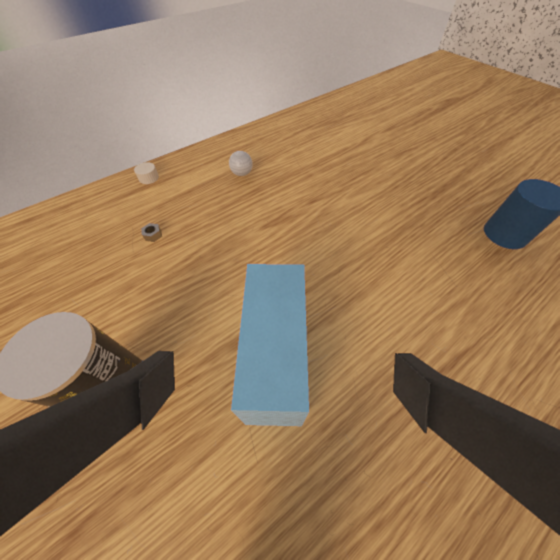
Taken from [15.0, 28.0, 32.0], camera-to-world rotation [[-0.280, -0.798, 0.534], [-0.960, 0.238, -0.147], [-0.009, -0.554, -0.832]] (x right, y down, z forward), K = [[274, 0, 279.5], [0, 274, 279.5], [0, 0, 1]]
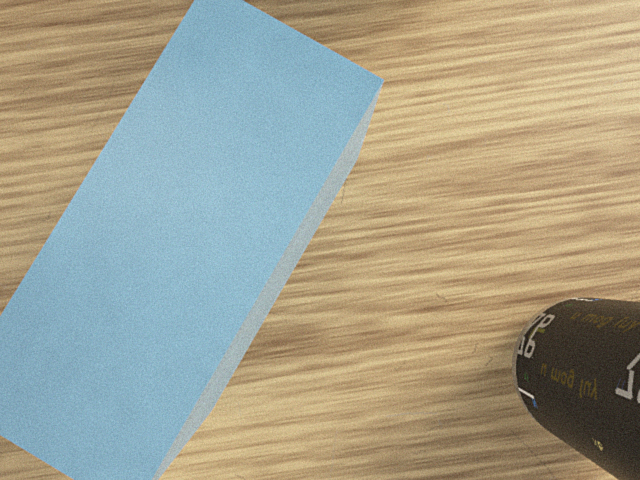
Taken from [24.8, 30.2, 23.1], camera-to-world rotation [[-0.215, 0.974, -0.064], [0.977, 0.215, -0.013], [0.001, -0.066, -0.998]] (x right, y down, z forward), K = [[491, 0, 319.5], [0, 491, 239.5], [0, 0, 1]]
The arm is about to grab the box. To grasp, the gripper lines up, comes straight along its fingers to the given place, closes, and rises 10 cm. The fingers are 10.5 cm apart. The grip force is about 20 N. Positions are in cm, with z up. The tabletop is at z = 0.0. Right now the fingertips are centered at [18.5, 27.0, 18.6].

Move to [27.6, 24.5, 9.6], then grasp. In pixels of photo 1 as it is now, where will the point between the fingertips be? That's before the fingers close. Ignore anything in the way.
[280, 296]

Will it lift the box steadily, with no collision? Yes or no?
Yes
